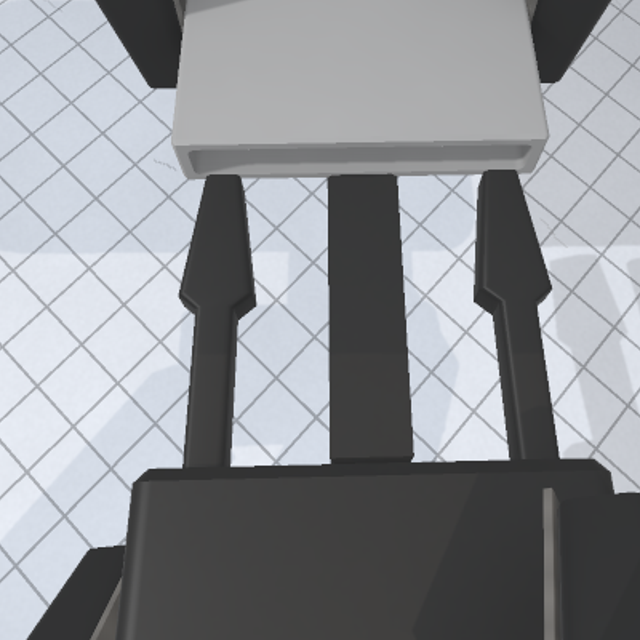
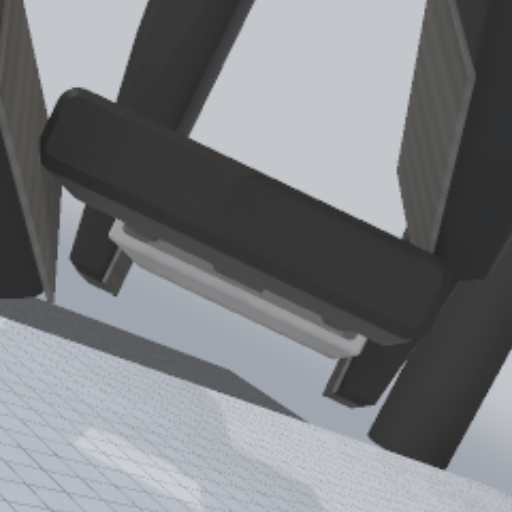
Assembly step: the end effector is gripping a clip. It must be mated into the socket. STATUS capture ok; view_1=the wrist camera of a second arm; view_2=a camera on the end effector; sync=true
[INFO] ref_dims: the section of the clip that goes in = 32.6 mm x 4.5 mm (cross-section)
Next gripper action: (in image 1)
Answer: It's lined up and straight, so slide it straight in.
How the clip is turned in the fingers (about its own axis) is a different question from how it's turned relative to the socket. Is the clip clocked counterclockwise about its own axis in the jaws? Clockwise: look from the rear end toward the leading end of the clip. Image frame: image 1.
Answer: no
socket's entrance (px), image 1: (360, 160)
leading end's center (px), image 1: (361, 183)
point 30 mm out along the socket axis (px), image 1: (371, 493)
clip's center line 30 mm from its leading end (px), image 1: (373, 529)
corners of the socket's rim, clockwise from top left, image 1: (186, 150), (534, 144), (523, 169), (195, 175)
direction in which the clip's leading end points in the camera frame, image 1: [-0.02, -0.87, 0.49]
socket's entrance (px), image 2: (245, 269)
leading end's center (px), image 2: (246, 266)
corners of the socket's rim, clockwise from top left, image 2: (137, 196), (370, 307), (353, 343), (120, 231)
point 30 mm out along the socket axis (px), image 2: (244, 237)
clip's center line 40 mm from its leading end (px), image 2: (244, 216)
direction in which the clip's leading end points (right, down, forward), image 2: [0.02, -0.01, 1.00]
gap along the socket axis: 2.6 mm
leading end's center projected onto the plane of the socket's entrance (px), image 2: (246, 268)
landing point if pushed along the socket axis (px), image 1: (361, 159)
